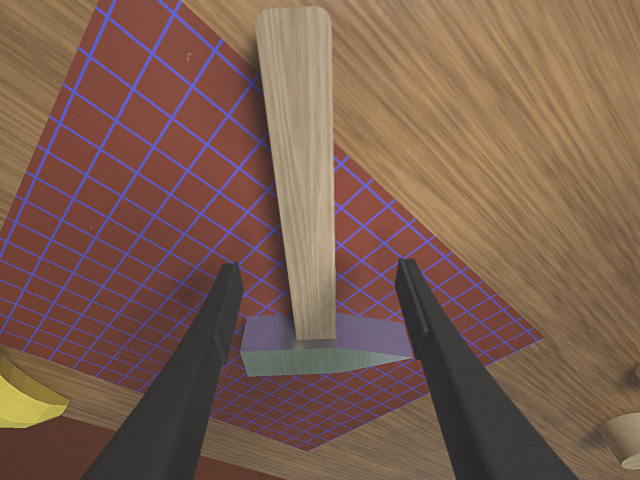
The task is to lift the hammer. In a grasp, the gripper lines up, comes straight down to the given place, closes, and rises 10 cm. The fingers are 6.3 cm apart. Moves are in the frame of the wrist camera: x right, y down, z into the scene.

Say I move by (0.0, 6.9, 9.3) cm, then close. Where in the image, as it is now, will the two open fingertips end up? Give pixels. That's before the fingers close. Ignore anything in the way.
(273, 360) and (364, 357)

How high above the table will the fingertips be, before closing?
1.3 cm

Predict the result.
A finger hits the hammer on the way in.

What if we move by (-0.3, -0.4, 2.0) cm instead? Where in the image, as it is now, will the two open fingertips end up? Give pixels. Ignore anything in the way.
(246, 261) and (381, 258)

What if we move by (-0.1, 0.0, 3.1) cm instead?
(255, 268) and (380, 265)
